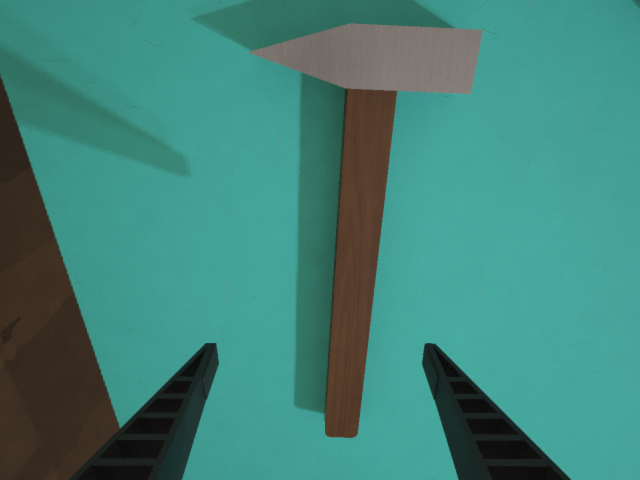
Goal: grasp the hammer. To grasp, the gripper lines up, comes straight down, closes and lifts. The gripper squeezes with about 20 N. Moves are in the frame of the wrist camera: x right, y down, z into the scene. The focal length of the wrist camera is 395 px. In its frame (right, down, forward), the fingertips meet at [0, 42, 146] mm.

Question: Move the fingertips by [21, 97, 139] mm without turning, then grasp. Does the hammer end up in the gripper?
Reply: No.

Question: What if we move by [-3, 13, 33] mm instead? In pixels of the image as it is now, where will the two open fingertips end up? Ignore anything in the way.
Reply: [229, 361] and [396, 362]

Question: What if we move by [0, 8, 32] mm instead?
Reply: [236, 350] and [404, 350]

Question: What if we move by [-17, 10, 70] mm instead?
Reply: [220, 333] and [358, 334]

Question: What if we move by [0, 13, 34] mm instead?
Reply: [237, 360] and [403, 360]

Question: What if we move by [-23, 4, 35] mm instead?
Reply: [188, 339] and [353, 339]

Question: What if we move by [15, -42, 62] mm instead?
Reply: [276, 239] and [420, 239]

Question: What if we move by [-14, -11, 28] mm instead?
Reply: [201, 310] and [374, 310]
